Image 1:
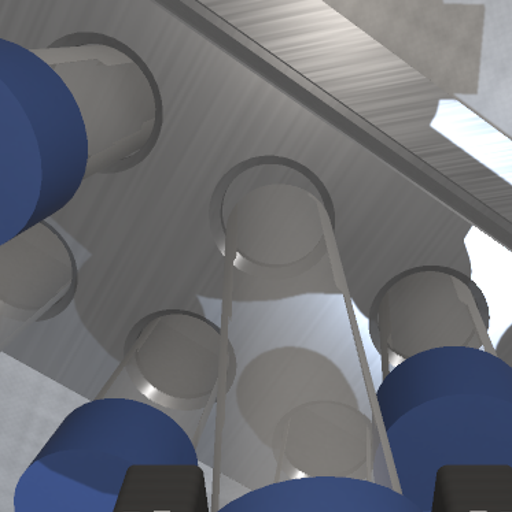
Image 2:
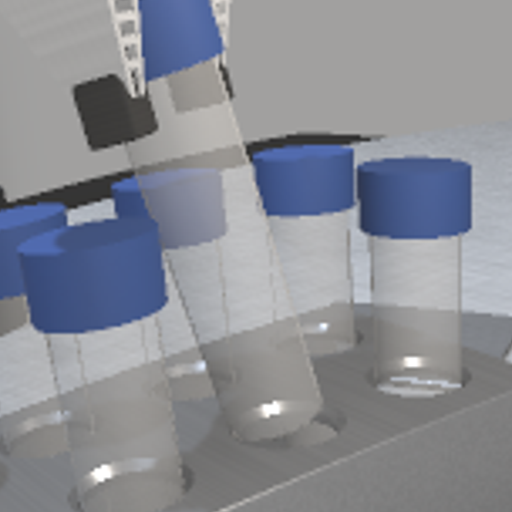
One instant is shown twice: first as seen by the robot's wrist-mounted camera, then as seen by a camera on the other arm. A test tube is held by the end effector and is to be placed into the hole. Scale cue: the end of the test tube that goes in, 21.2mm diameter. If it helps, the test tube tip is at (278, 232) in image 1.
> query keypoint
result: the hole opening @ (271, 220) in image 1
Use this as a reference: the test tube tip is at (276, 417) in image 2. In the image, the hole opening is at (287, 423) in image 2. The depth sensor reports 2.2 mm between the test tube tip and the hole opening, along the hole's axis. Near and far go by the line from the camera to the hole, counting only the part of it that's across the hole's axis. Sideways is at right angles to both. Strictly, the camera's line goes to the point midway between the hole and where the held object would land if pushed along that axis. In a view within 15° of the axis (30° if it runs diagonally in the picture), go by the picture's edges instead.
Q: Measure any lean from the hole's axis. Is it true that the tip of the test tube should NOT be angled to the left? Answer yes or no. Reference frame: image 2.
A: no
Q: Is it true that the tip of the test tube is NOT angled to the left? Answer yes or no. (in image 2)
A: yes
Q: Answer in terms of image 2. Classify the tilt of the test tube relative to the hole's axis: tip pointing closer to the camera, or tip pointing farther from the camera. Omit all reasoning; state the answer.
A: farther
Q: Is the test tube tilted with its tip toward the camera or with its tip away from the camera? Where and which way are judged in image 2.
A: It's tilted 5° with its tip away from the camera.
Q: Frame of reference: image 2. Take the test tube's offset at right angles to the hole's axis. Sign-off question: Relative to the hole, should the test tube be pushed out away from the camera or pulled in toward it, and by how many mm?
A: Out away from the camera, 1 mm
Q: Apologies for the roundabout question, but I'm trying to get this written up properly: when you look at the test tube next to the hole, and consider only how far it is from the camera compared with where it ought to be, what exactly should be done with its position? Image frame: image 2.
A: Move it farther from the camera
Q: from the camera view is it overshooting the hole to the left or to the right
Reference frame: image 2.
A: to the left
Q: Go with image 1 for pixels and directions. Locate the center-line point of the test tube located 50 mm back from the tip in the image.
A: (294, 386)
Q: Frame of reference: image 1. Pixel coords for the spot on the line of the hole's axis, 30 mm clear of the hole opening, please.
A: (248, 269)
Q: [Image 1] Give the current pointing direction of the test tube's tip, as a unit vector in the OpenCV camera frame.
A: [-0.10, -0.55, 0.83]
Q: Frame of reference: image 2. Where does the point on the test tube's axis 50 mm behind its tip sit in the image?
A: (205, 207)
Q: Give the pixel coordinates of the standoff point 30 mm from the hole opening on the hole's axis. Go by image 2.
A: (276, 294)
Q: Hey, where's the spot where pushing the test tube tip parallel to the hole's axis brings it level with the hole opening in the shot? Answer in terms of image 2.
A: (277, 426)
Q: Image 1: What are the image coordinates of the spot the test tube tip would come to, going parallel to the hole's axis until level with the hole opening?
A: (280, 229)
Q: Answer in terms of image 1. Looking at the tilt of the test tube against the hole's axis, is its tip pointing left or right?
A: left
